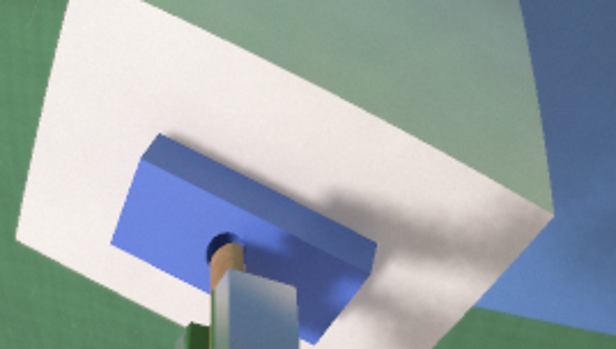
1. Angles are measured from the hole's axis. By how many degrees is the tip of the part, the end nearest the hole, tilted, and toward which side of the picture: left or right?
19° to the left

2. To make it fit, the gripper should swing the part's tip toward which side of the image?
Right

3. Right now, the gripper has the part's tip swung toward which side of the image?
Left

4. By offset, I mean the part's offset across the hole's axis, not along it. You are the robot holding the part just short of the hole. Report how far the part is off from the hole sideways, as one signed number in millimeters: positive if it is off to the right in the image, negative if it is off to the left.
+0.8 mm
